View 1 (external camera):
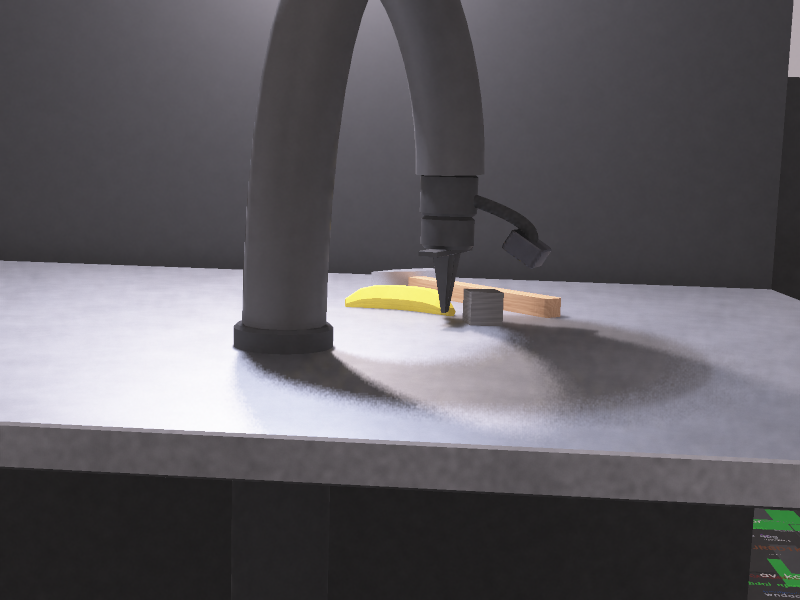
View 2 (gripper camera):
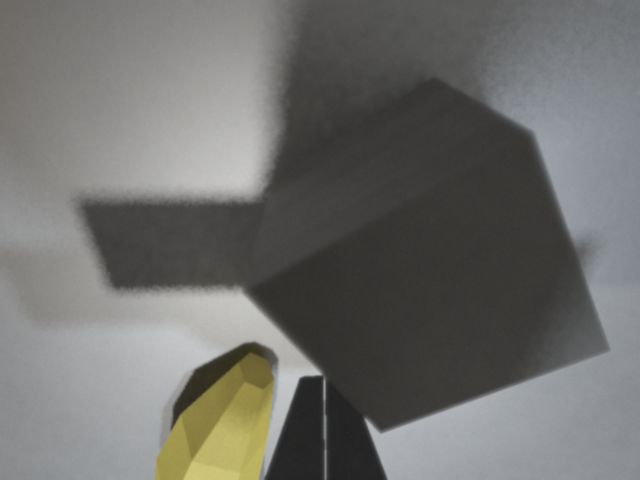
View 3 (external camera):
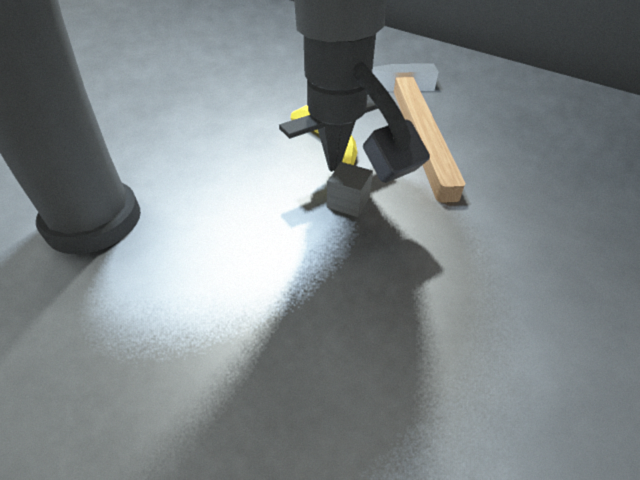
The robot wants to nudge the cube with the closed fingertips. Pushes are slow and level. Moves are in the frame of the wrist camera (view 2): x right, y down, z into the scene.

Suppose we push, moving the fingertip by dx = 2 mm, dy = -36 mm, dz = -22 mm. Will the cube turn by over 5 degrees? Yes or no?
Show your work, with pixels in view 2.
The push goes from (324, 379) to (334, 243).
In view 2, it goes mostly up.
The center of mass is at (408, 248). Projected to the push's height, it's at (396, 216).
The push's line passes left of the center of mass.
Pushing up, left of the center of mass, turns it clockwise.
Answer: Yes
